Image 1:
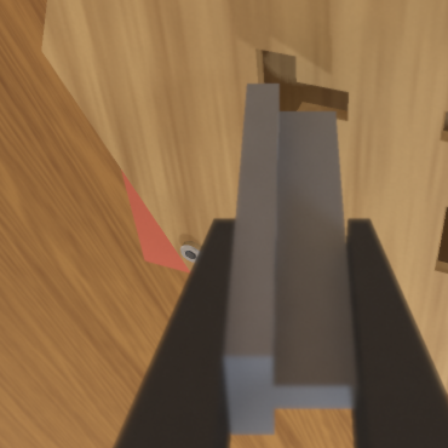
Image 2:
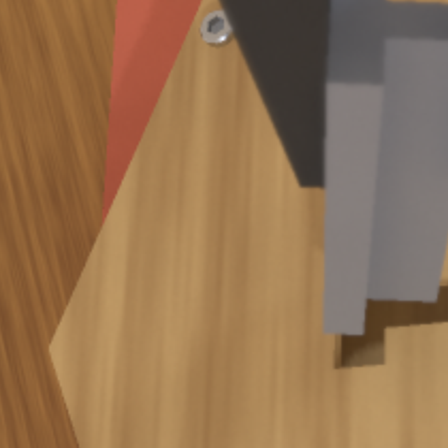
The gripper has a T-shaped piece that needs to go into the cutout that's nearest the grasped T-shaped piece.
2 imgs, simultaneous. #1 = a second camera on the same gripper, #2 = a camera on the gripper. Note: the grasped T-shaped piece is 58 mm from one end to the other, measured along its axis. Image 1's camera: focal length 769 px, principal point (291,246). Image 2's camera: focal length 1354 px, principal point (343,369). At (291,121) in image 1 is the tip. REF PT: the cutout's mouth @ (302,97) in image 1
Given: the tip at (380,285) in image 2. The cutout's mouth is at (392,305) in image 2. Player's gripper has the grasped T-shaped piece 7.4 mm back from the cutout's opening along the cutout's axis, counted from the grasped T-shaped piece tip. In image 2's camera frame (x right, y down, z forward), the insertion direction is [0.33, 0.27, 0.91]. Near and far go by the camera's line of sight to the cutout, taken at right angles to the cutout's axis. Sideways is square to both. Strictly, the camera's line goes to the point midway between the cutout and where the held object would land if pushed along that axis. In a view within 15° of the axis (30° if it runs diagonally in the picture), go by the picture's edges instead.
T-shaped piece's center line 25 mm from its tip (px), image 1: (291,215)
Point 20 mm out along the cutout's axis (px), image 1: (261,169)
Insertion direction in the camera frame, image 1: [0.34, -0.71, 0.62]
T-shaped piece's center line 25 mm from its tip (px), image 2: (390,192)
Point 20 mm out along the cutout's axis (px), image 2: (345,256)
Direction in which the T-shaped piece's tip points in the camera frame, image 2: [-0.02, 0.38, 0.93]
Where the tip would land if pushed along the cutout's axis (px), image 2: (396,302)
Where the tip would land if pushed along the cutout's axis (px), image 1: (306,96)
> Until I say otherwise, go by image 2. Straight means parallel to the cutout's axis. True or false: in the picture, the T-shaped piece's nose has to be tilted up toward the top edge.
True
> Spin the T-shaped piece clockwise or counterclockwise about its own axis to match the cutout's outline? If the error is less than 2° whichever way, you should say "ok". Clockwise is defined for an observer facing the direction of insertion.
ok
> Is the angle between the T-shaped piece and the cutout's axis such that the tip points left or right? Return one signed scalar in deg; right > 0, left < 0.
-20.1
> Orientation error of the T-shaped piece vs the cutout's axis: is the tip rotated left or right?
Left
